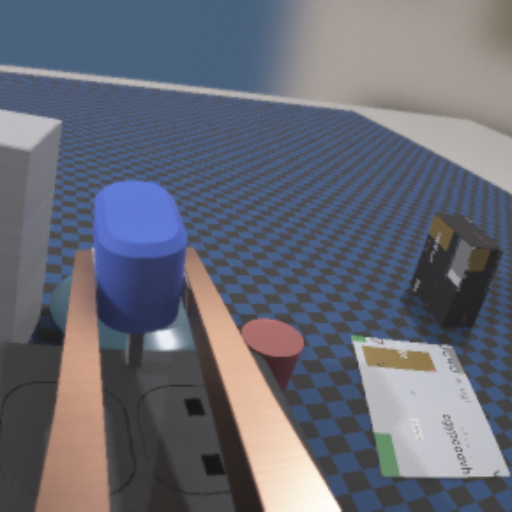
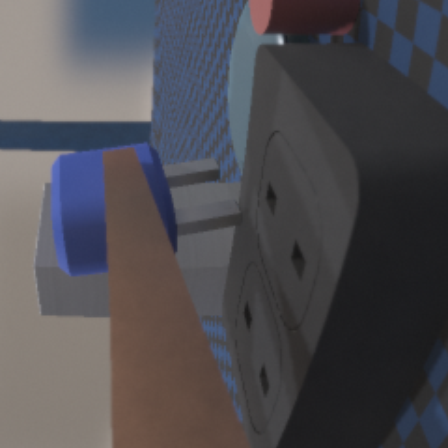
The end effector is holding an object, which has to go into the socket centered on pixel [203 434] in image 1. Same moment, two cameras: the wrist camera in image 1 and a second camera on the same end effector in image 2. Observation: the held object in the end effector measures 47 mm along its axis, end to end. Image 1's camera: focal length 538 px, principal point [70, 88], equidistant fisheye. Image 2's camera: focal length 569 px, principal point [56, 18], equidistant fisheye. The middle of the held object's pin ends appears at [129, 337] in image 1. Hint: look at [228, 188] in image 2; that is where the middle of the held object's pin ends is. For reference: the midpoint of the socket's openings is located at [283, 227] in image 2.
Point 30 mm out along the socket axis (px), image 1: [233, 350]
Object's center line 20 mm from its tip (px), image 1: [133, 289]
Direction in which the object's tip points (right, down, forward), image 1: [0.00, 0.96, 0.28]
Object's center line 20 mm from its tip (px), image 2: [156, 200]
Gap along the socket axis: 2.8 mm
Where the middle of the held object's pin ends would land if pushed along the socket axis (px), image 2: [238, 188]
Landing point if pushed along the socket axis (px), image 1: [128, 344]

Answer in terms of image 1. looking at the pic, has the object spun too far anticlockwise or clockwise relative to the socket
clockwise

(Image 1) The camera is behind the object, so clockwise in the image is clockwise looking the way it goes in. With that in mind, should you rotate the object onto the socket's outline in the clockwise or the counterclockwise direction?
Rotate it in the counterclockwise direction.

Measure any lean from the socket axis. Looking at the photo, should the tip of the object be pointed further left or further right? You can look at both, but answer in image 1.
It should be pointed further left.

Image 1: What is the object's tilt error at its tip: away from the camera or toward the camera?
The tip is off by 7° away from the camera.

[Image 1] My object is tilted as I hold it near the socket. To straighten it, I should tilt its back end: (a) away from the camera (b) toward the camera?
a

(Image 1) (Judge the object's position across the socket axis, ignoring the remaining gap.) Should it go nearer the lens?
Yes

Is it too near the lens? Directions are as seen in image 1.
No

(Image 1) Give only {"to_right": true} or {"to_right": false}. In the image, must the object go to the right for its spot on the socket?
{"to_right": true}

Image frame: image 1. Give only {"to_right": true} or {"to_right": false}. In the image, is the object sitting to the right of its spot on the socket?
{"to_right": false}

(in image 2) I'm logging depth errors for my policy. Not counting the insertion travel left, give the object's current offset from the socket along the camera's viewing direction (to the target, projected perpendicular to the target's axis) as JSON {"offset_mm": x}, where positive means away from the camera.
{"offset_mm": 41.7}

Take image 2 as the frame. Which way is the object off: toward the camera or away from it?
Away from the camera, 41.7 mm.
